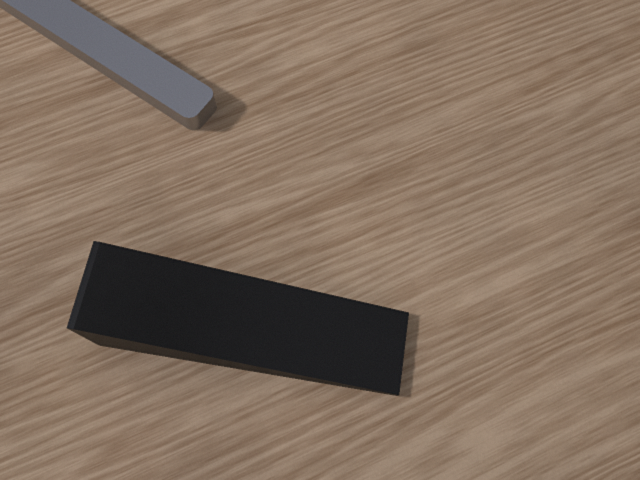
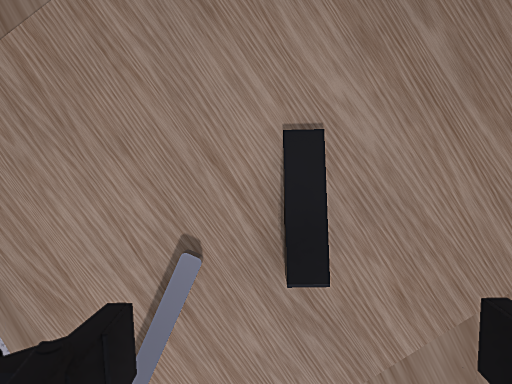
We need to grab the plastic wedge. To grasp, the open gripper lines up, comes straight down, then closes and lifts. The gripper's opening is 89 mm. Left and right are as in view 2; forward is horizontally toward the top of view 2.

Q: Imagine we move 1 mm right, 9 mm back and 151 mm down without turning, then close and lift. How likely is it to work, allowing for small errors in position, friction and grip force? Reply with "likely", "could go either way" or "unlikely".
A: likely

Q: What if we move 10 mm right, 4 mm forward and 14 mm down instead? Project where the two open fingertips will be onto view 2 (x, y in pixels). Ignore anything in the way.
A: (182, 304) and (488, 300)

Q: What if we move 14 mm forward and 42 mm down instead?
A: (170, 244) and (419, 240)

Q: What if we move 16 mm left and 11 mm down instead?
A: (91, 320) and (401, 315)

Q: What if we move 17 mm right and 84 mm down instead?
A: (227, 251) and (418, 247)

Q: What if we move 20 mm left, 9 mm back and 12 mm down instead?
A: (82, 347) and (385, 343)

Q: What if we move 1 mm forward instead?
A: (134, 333) and (478, 329)
